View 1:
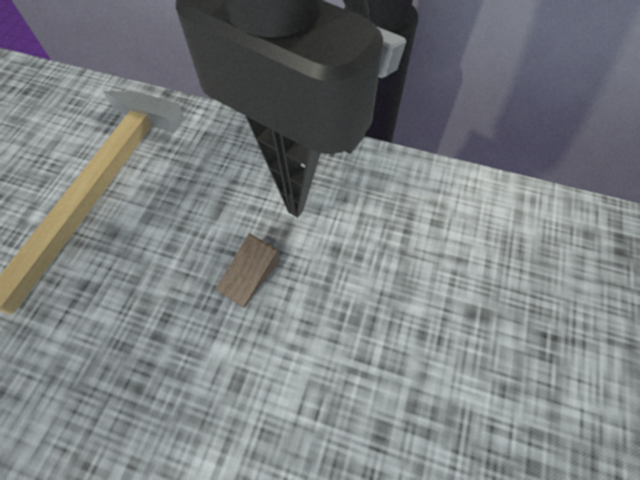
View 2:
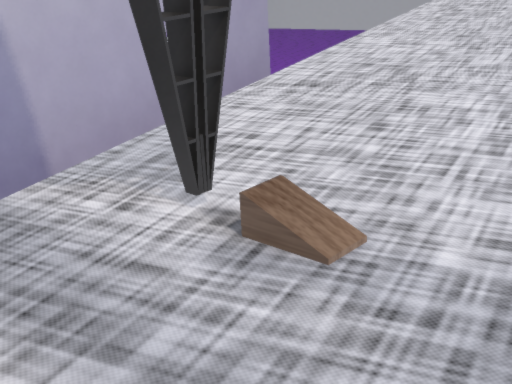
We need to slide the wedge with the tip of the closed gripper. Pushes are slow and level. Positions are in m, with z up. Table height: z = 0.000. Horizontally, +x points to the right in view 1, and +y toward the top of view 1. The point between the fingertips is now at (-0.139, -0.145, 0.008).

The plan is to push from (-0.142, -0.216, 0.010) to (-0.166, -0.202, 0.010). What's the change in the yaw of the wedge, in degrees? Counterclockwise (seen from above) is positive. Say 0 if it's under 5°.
0
